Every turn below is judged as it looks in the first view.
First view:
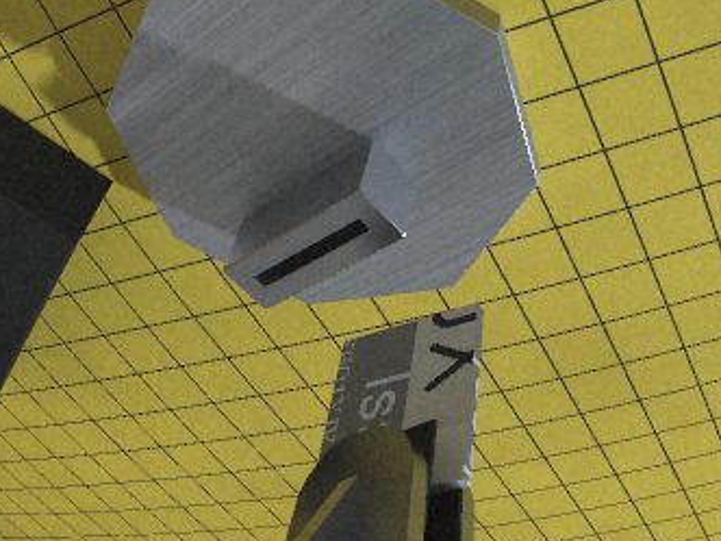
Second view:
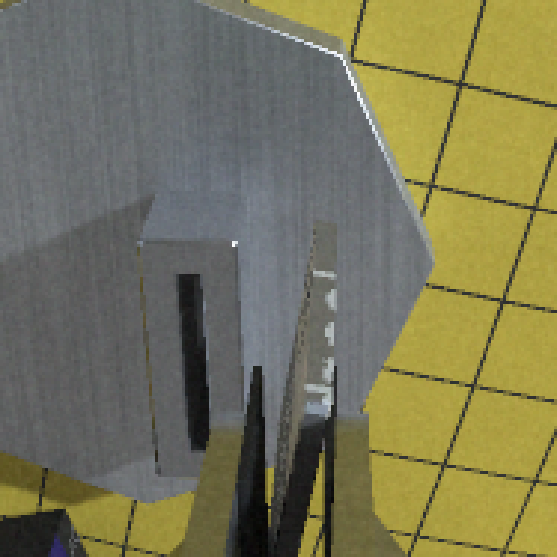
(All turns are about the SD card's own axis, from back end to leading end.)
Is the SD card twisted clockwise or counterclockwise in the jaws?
Clockwise
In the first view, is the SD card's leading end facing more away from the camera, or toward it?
Away
